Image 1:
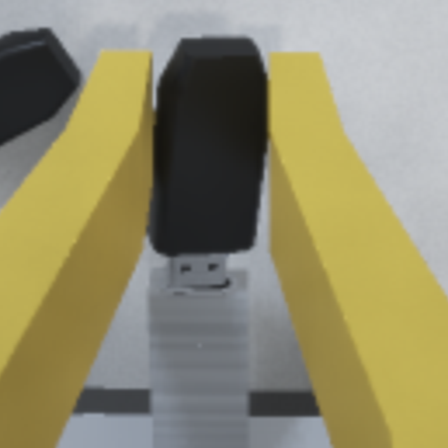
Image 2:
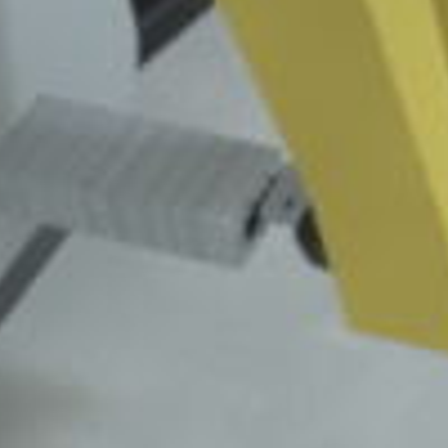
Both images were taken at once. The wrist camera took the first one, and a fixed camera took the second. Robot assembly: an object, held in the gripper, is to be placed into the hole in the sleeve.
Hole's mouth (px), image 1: (198, 283)
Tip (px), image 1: (194, 282)
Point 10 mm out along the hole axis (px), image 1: (196, 220)
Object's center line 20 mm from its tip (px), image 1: (208, 154)
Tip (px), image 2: (276, 188)
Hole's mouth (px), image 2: (261, 209)
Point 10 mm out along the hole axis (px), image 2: (337, 227)
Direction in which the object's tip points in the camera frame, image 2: [-0.90, -0.25, 0.34]
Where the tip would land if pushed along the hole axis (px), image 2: (256, 184)
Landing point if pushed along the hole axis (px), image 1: (195, 298)
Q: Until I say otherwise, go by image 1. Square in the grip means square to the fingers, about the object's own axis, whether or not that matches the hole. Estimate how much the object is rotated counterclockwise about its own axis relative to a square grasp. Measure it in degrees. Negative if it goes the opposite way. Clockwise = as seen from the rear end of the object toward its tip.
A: 16
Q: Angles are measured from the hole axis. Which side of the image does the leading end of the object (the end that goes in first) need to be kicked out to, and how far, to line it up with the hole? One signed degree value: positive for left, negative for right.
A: -6°
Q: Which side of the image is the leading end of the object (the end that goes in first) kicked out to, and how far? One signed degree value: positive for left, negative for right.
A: 6°
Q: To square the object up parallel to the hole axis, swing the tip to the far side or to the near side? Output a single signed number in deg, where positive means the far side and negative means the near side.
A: -2
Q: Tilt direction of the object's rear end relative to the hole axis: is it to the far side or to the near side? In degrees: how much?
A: 2 degrees to the near side
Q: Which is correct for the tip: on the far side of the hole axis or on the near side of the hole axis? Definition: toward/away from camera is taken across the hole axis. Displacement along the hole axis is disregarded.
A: Near side
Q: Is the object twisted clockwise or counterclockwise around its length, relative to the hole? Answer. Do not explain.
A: Counterclockwise
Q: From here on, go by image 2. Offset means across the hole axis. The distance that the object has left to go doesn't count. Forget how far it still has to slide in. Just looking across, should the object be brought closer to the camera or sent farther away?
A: farther away
